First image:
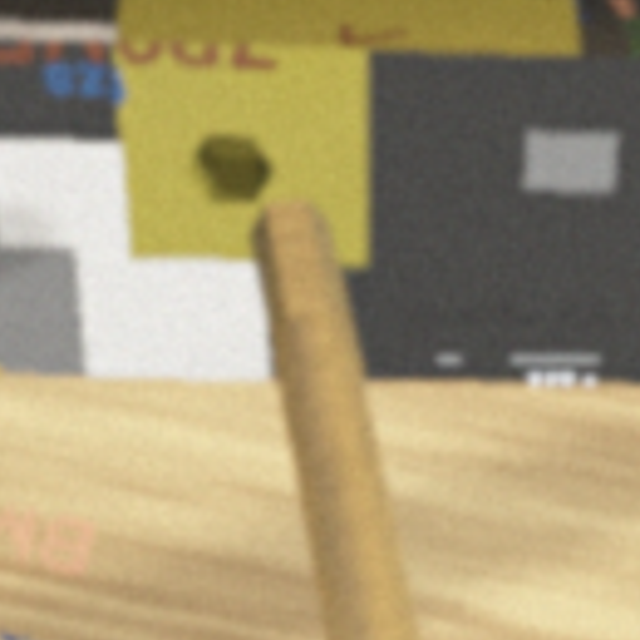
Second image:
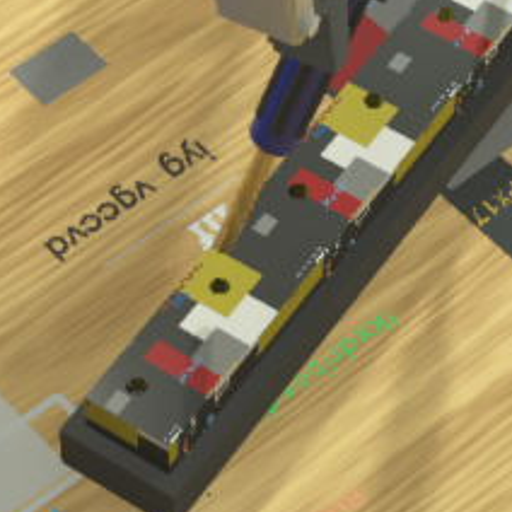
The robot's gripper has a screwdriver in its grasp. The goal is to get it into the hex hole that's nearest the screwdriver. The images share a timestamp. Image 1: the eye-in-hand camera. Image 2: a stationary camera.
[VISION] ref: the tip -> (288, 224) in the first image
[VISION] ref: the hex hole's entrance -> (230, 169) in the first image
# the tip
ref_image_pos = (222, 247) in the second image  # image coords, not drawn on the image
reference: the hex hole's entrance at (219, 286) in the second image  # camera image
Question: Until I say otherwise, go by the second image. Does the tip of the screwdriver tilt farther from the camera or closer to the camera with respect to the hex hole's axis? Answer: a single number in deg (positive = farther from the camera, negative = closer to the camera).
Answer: -2
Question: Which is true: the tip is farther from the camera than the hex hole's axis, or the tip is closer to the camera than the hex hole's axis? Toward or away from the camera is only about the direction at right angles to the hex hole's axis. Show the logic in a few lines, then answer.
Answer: The second image: tip at (222, 247), hex hole at (219, 286)
The first image: tip at (288, 224), hex hole at (230, 169)
Let g be the gap along the axis, d the offset away from the second image's camera, and s the offset to the right in the second image
s ≈ 0.3 mm
In the second image it looks 9.4 mm out along the axis: 0.57 g + 0.82 d = 9.4
In the first image it looks 2.7 mm out along the axis: 0.49 g - 0.55 d + 0.67 s = 2.7
Solving: g = 10.1 mm, d = 4.4 mm
Final answer: Farther
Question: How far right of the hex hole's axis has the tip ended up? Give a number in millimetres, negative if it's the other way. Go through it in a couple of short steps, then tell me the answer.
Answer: Tip at (222, 247), hex hole at (219, 286)
Gap along the axis ≈ 10.1 mm
Pushed straight in, it lands at (221, 271)
Its miss has a component of 1.5 px right
Scale that way ≈ 4.16 px/mm
Offset = 1.5 / 4.16 = 0.4 mm
Final answer: 0.4
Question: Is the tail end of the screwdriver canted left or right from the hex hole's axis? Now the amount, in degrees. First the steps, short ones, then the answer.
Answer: Tip at (222, 247)
50 mm back along its center line: (282, 118)
If it were straight, that would be at (225, 116)
The difference has a component of 57.4 px right
At about 4.5 px/mm, that's 57.4 / 4.5 = 12.8 mm
Its tail end leans asin(12.8 / 50) = 15° that way, so its tip points left
Final answer: 15° right
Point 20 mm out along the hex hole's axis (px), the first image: (215, 345)
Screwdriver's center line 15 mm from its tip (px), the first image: (325, 405)
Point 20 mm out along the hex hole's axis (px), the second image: (220, 238)
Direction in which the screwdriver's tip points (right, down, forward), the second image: [-0.28, 0.55, 0.79]
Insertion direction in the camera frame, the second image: [-0.03, 0.55, 0.83]
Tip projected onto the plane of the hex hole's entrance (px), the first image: (292, 140)
